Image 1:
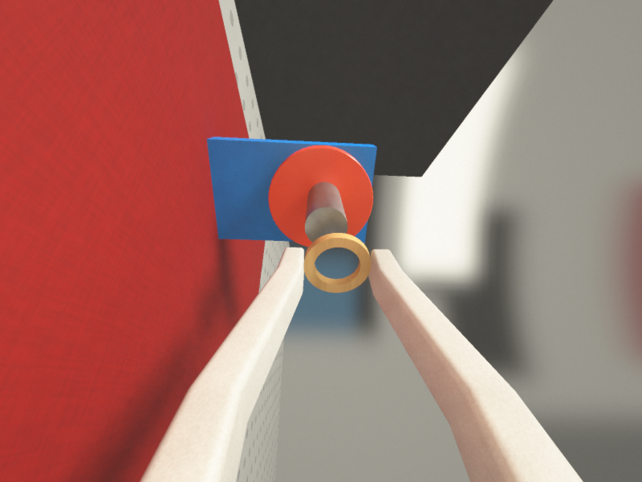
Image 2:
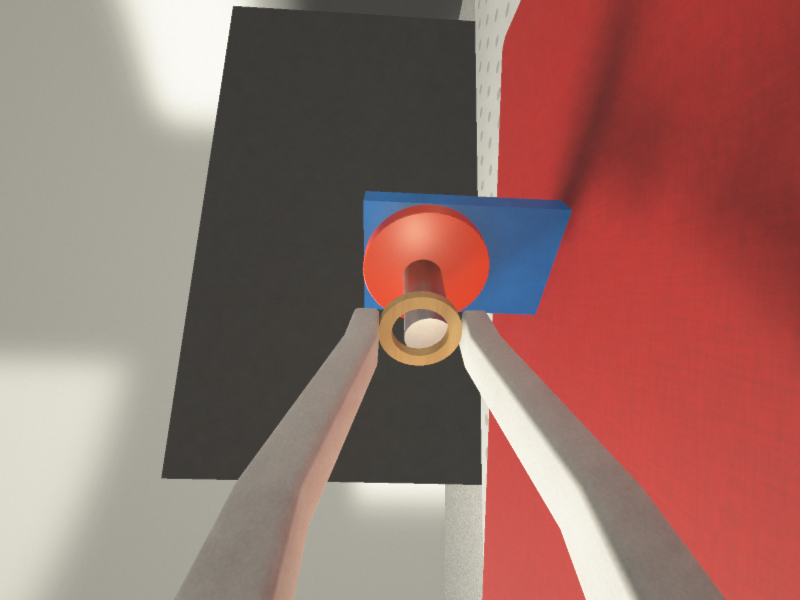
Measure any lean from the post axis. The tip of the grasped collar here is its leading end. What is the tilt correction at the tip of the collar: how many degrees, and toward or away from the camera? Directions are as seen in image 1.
5° away from the camera
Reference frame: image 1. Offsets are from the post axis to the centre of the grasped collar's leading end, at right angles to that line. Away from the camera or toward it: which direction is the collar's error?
Away from the camera.
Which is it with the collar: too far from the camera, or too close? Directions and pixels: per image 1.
Too far from the camera, 15 mm.
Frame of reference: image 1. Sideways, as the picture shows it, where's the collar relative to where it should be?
Too far right
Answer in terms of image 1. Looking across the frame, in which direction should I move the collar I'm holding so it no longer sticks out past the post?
To the left.
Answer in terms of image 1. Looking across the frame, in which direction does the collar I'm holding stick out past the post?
To the right.
